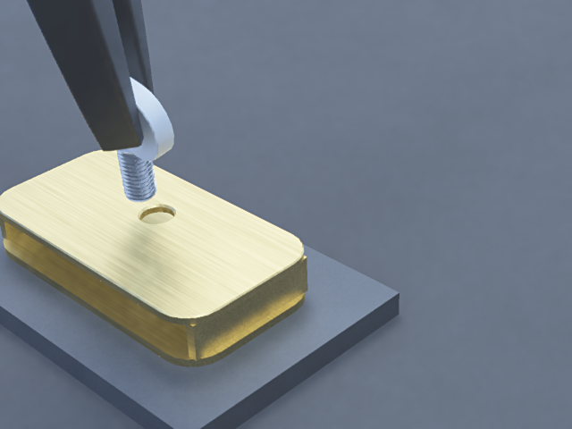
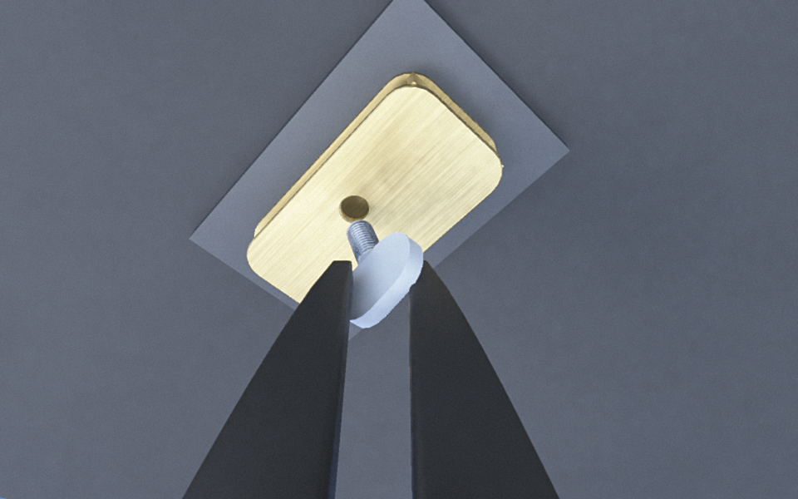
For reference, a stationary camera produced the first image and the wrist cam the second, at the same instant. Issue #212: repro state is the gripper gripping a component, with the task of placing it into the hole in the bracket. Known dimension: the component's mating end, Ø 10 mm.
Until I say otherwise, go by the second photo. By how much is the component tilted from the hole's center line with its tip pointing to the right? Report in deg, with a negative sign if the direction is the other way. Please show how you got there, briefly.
Tip at (359, 231)
30 mm back along its center line: (379, 277)
If it were straight, that would be at (354, 281)
The difference has a component of 24.8 px to the right
At about 3.23 px/mm, that's 24.8 / 3.23 = 7.7 mm
Its rear end leans asin(7.7 / 30) = 15° that way, so its tip points to the left
Final answer: -15
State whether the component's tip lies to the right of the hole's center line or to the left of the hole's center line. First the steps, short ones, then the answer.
Tip at (359, 231), hole at (354, 209)
Gap along the axis ≈ 9.3 mm
Pushed straight in, it lands at (361, 218)
Its miss has a component of 7.5 px to the right
Scale that way ≈ 2.75 px/mm
Offset = 7.5 / 2.75 = 2.7 mm
Final answer: right
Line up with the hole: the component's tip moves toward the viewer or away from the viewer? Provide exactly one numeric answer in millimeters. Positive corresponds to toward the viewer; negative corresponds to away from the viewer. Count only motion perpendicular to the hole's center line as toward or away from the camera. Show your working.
The second photo: tip at (359, 231), hole at (354, 209)
The first photo: tip at (140, 191), hole at (157, 213)
Let g be the gap along the axis, d the offset away from the second photo's camera, and s the offset to the right in the second photo
s ≈ 2.7 mm
In the second photo it looks 7.4 mm out along the axis: 0.48 g + 0.88 d - 0.01 s = 7.4
In the first photo it looks 7.2 mm out along the axis: 0.86 g + 0.17 d - 0.49 s = 7.2
Solving: g = 9.2 mm, d = 3.4 mm
Final answer: 3.4
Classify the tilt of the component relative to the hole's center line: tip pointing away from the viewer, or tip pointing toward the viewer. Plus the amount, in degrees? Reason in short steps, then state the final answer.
Tip at (359, 231)
30 mm back along its center line: (379, 277)
If it were straight, that would be at (354, 281)
The difference has a component of 4.2 px toward the viewer
At about 2.64 px/mm, that's 4.2 / 2.64 = 1.6 mm
Its rear end leans asin(1.6 / 30) = 3° that way, so its tip points away from the viewer
Final answer: 3° away
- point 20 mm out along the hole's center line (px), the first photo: (150, 156)
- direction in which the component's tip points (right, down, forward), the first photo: [0.03, 0.68, 0.73]
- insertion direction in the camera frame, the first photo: [0.04, 0.85, 0.53]
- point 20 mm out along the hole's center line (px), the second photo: (350, 238)
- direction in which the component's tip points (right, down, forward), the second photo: [-0.26, -0.50, 0.82]
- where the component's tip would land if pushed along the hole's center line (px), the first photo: (143, 218)
